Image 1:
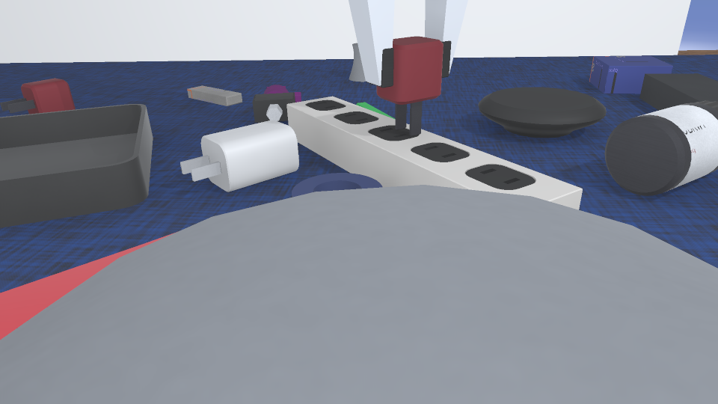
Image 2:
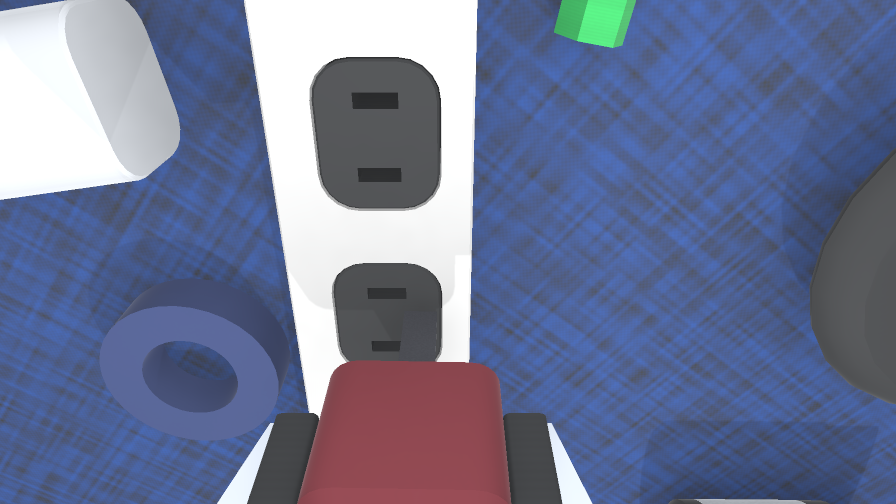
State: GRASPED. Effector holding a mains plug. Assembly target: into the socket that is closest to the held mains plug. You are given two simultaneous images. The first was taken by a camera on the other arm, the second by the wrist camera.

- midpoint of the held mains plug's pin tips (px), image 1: [407, 131]
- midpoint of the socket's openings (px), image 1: [393, 132]
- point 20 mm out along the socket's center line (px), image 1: [393, 94]
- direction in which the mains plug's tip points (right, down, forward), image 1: [0.03, 0.89, 0.45]
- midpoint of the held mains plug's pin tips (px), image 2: [421, 339]
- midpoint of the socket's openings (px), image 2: [388, 320]
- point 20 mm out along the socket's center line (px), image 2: [378, 391]
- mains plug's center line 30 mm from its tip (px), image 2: [411, 461]
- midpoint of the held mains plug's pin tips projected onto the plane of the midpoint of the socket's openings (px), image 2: [421, 338]
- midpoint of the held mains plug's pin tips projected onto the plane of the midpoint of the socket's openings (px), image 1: [407, 132]
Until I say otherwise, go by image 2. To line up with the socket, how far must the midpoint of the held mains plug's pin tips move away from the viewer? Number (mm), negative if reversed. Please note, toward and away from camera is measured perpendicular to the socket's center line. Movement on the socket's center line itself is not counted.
-3.5
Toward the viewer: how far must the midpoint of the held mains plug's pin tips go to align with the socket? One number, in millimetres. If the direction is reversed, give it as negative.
+3.5
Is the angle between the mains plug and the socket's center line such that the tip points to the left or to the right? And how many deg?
right, 0.4 degrees
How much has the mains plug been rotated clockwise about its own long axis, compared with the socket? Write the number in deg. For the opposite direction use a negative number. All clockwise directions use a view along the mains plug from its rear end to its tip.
+0.9
